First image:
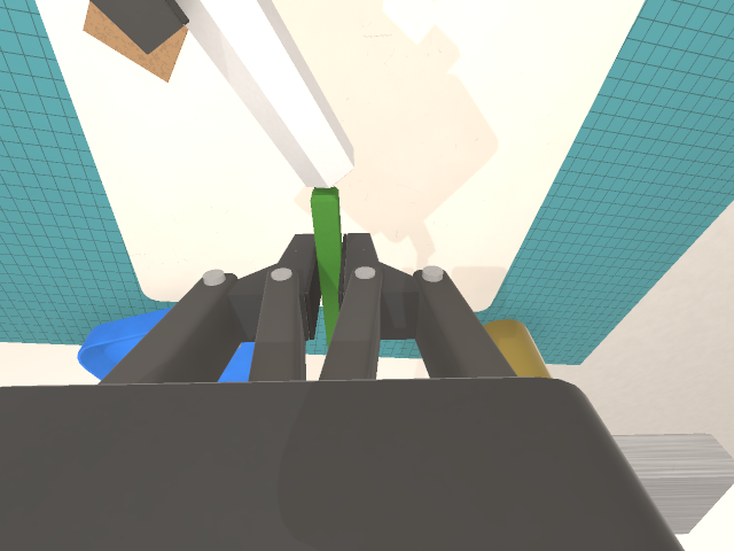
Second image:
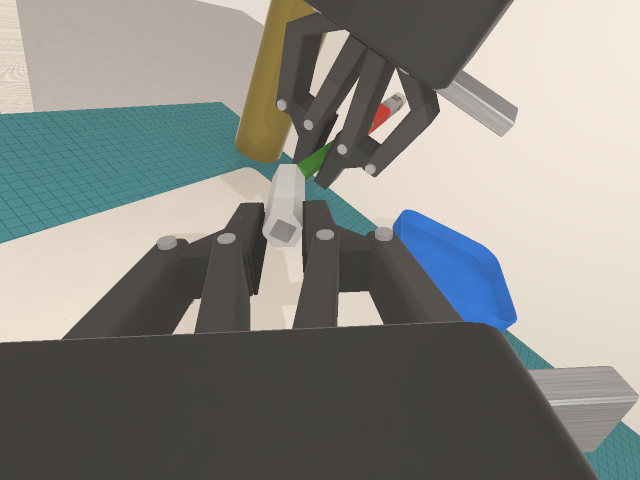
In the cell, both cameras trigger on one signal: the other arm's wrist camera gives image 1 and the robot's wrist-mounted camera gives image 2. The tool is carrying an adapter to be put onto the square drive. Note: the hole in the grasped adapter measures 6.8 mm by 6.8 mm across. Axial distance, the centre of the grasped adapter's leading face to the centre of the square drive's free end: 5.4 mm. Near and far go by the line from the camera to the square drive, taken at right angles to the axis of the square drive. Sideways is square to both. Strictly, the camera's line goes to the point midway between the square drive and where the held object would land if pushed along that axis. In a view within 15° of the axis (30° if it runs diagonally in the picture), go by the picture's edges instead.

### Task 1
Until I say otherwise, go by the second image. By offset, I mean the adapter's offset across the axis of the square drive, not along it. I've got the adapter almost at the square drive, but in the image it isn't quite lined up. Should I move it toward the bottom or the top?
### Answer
bottom
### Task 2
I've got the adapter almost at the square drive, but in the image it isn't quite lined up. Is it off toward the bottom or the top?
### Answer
top
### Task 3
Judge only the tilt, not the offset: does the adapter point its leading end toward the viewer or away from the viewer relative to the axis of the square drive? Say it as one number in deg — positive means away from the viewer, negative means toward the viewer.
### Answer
+23
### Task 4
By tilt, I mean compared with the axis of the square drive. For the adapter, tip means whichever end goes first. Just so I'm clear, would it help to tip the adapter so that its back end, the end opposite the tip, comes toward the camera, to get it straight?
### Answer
No
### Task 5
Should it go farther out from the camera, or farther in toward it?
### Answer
Farther in toward the camera, 0.8 mm.
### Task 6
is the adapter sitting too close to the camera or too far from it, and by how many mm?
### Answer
too far from the camera, 0.8 mm
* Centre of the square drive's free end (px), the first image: x=324, y=190
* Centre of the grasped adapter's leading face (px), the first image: x=330, y=168
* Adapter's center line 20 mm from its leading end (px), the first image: x=279, y=89
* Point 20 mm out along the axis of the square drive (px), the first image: x=316, y=99
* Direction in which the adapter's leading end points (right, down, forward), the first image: [0.41, 0.52, 0.75]
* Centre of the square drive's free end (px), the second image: x=298, y=175
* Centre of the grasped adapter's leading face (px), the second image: x=288, y=177
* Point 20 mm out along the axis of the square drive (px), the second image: x=274, y=192
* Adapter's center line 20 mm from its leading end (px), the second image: x=286, y=196
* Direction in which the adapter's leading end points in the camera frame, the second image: [-0.04, -0.54, 0.84]
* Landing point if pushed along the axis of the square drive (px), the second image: x=295, y=172
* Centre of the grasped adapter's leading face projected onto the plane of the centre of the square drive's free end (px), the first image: x=332, y=190
